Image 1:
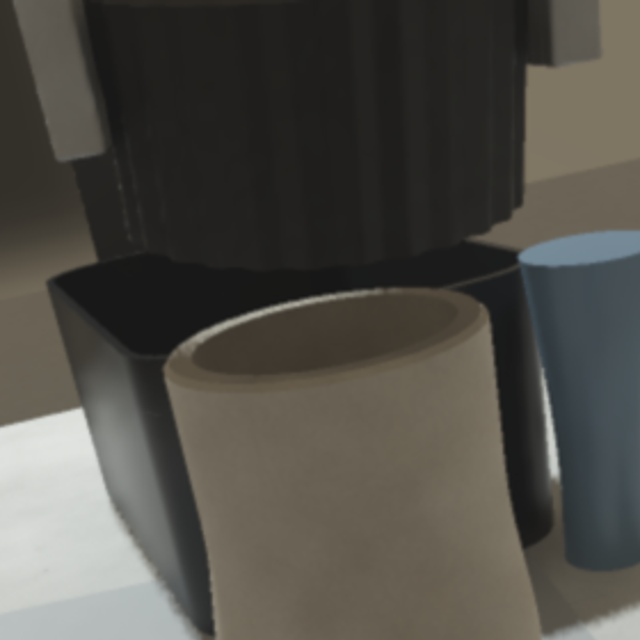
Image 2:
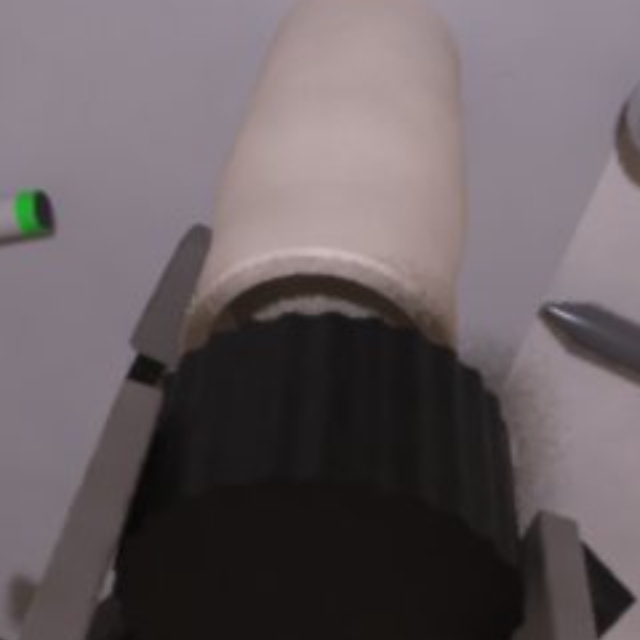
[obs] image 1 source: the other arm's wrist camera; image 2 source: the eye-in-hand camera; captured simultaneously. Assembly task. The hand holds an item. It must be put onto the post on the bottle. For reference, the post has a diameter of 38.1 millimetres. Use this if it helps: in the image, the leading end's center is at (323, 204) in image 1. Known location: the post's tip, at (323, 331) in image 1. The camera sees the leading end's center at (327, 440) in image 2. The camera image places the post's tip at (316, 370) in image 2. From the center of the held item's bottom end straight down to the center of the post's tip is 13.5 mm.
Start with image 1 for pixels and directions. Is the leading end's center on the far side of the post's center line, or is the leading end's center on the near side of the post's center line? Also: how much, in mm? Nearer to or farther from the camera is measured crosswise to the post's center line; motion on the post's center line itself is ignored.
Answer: Far side, 1.0 mm

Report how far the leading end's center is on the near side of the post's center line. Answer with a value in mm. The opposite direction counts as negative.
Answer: -1.0

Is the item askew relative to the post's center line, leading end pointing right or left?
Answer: Left

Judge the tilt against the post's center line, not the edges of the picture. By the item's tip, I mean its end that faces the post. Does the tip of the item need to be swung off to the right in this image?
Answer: Yes.

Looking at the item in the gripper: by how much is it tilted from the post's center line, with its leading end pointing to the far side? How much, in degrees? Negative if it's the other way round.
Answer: 7

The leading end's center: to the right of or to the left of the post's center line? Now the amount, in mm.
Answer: Right, 2.5 mm

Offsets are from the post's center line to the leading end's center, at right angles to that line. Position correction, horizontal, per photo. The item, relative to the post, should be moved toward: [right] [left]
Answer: Left
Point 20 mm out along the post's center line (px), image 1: (290, 147)
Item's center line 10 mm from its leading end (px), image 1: (316, 107)
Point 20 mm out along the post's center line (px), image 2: (300, 476)
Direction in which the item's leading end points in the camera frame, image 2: [0.07, -0.59, 0.80]
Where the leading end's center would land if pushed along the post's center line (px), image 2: (336, 371)
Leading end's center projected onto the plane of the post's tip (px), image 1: (344, 325)

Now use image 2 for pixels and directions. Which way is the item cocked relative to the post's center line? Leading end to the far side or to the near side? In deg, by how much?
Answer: Near side, 8°

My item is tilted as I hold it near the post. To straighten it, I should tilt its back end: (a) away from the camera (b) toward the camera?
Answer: b
